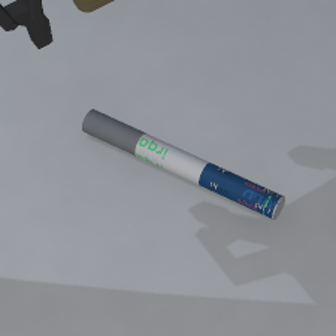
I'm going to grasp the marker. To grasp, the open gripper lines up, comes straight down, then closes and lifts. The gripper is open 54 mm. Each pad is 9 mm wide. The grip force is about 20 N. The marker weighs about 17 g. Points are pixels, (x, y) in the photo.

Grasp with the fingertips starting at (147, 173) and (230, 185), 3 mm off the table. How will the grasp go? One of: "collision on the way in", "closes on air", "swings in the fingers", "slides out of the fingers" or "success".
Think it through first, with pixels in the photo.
Way in: a finger hits the marker at (231, 179).
Answer: collision on the way in
